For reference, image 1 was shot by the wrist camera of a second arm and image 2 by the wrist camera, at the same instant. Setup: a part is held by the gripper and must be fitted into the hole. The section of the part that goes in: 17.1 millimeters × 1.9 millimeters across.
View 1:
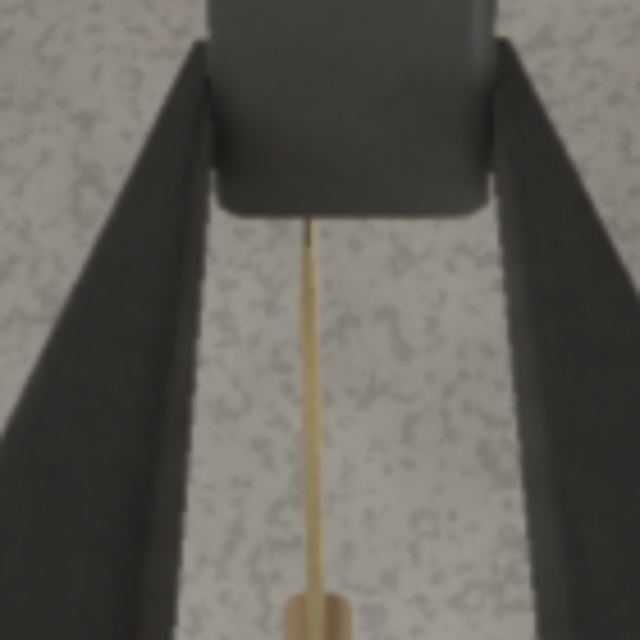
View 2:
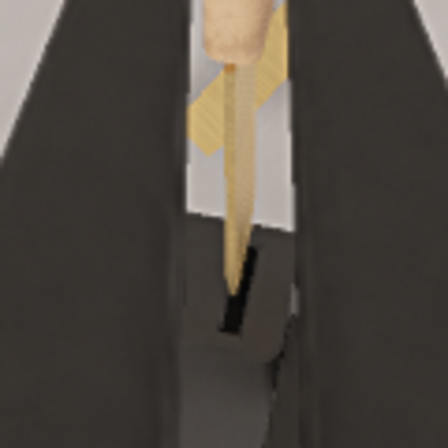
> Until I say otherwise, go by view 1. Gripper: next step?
It's lined up and straight, so slide it straight in.
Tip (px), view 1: [308, 214]
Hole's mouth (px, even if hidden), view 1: [307, 160]
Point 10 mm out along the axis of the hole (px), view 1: [309, 233]
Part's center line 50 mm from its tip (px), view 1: [315, 536]
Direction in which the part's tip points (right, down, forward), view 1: [-0.01, -0.90, -0.45]
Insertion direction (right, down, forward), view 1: [0.00, -0.89, -0.45]
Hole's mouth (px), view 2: [240, 286]
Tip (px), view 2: [241, 261]
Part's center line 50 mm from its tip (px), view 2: [240, 94]
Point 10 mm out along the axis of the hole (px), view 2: [240, 257]
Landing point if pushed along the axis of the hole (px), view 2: [241, 284]
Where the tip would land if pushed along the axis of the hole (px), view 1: [307, 158]

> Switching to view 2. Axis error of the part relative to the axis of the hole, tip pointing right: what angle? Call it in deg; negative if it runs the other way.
0
